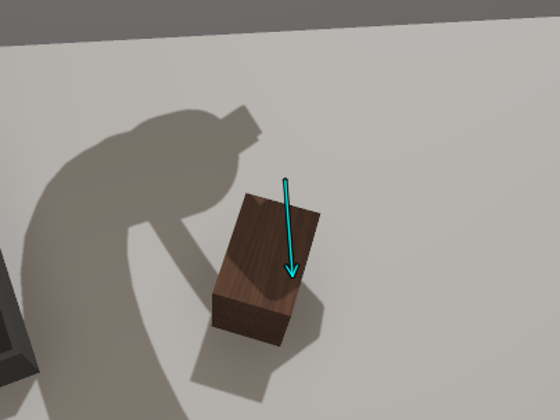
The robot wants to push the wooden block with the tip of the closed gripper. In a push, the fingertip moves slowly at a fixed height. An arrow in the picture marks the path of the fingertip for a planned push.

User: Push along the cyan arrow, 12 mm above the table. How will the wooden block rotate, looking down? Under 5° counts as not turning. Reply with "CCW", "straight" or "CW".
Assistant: CW
